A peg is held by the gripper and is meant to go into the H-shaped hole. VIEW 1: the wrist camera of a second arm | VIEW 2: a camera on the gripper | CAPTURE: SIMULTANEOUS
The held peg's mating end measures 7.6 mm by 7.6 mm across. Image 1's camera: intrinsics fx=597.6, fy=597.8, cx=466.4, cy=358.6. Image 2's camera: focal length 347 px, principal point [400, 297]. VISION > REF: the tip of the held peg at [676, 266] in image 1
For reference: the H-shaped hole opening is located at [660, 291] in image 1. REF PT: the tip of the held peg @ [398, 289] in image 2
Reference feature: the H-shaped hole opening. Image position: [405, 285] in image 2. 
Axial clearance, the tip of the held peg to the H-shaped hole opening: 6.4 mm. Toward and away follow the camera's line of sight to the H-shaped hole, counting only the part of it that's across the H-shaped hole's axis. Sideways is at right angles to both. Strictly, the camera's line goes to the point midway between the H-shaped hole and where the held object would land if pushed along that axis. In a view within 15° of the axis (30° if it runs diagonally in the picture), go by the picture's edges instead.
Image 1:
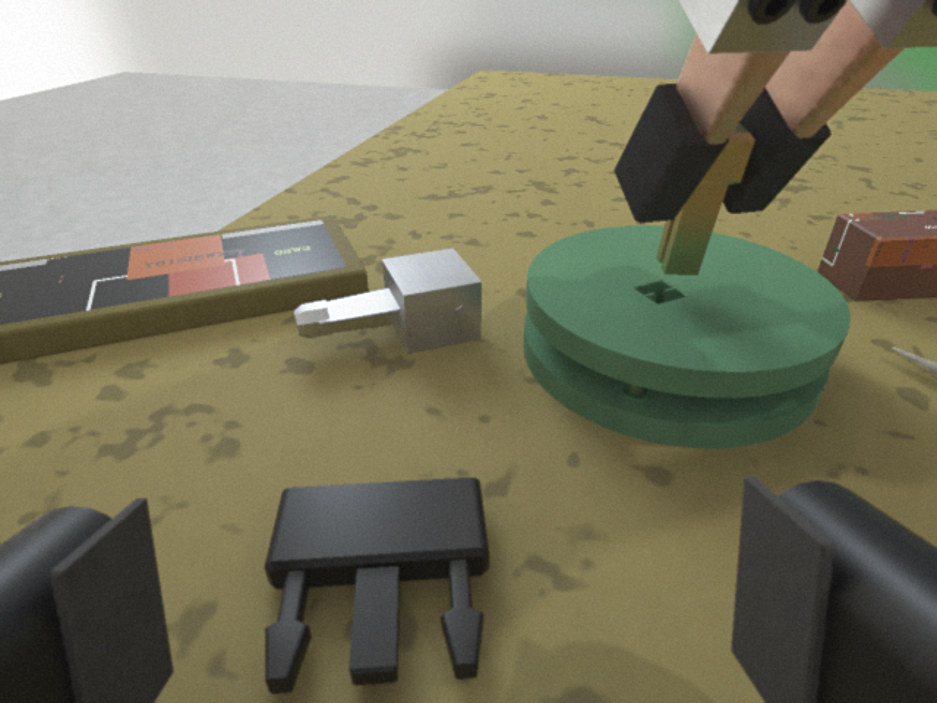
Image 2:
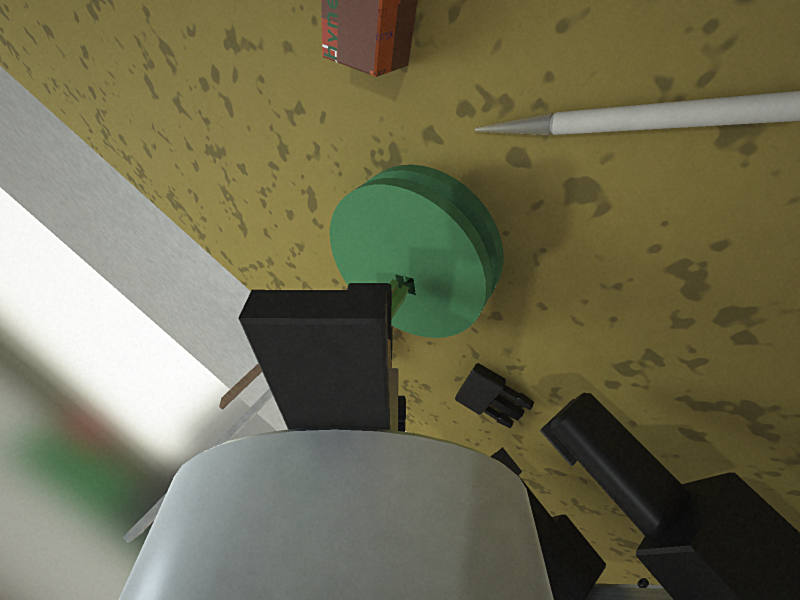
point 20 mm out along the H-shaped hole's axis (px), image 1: [676, 209]
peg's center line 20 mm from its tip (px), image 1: [701, 182]
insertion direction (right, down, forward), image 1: [0.00, 0.82, 0.57]
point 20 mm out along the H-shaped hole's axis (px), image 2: [379, 314]
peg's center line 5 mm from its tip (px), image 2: [393, 297]
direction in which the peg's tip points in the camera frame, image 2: [0.42, -0.62, 0.67]
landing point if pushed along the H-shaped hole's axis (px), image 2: [406, 280]
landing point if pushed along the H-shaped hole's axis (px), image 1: [671, 291]
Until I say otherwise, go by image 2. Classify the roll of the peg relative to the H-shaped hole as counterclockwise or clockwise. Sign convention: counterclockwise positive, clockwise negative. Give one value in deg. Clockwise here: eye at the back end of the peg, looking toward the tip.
-25
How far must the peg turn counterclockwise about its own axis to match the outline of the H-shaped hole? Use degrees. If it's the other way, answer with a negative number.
25
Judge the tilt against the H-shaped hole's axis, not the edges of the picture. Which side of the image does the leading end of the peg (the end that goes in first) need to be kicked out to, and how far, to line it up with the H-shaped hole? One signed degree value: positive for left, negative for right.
-5°
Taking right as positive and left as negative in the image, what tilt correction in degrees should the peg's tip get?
5°
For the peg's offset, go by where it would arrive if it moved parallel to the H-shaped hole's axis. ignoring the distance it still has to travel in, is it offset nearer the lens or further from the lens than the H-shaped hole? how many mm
nearer the lens, 2.5 mm
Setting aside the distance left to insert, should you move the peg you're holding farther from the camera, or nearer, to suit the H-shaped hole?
Farther
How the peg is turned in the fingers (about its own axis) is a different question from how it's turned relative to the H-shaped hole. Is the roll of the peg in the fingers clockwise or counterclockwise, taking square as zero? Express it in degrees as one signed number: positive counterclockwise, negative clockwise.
-15
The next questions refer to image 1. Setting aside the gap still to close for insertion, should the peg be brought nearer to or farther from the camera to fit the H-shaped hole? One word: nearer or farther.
nearer
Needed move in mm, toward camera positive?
1.2 mm
